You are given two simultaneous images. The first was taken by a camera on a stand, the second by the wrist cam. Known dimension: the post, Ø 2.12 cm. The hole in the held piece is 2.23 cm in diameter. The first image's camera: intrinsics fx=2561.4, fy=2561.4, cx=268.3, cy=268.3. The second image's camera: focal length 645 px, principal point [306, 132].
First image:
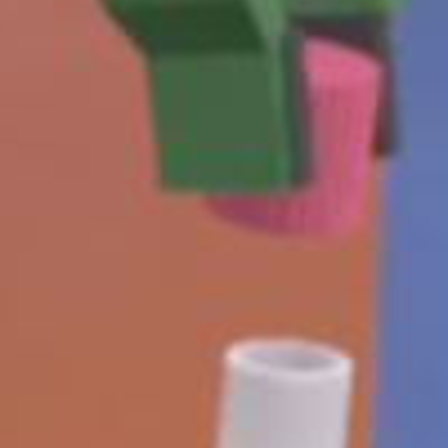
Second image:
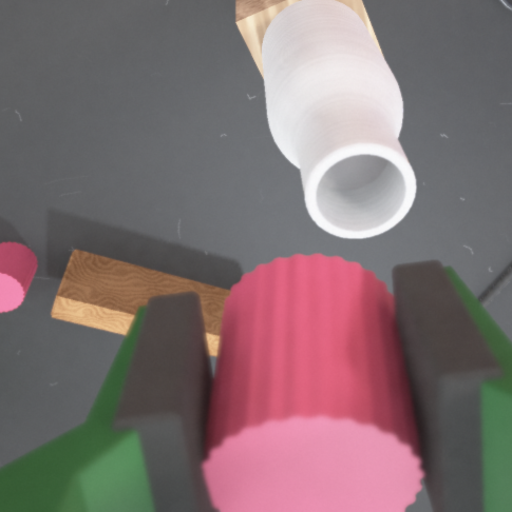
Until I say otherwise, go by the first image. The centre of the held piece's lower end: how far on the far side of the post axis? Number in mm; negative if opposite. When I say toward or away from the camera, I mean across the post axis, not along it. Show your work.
The first image: leading end at [281, 208], post at [288, 358]
The second image: leading end at [309, 318], post at [361, 193]
Let g be the gap along the axis, d the offset away from the first image's camera, and s the offset to the right in the first image
s ≈ -3.3 mm
In the first image it looks 24.1 mm out along the axis: 0.96 g + 0.27 d = 24.1
In the second image it looks -12.9 mm across the axis (right is positive): 0.98 d + 0.22 s = -12.9
Solving: g = 28.6 mm, d = -12.4 mm
So: -12.4
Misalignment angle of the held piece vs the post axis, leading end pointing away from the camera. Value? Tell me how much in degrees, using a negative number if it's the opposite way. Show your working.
If it were straight, the held piece would be seen about 78° from end-on
It's seen about 71° from end-on
Its back end leans 78 - 71 = 7° nearer to the camera, so its leading end points further from the camera
So: 7
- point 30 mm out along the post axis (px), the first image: [303, 185]
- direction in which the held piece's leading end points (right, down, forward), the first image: [-0.11, 0.93, 0.35]
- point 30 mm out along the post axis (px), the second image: [395, 303]
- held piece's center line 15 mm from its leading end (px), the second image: [310, 407]
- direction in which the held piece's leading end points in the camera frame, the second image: [0.00, -0.54, 0.84]
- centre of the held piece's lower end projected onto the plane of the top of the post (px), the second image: [295, 211]
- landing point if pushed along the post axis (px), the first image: [267, 376]
